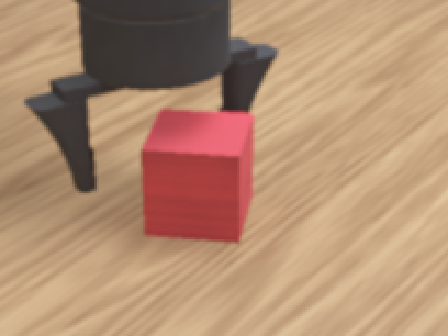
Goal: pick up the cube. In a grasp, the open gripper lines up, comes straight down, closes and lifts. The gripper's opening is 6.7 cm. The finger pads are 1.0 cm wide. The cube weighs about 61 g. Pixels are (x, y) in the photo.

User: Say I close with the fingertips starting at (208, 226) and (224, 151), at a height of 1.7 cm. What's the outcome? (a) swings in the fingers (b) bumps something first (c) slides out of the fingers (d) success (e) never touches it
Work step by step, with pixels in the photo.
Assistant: Way in: clear.
The fingers overlap it by 2.4 cm from their tips.
Width at the pads: 4.1 cm
Once gripped, the pads press on it about 5° from head-on.
Weight: about 61 g
Center of mass: (199, 174), 0.8 cm horizontally from the middle of where it's gripped
The pads can hold that.
Answer: d
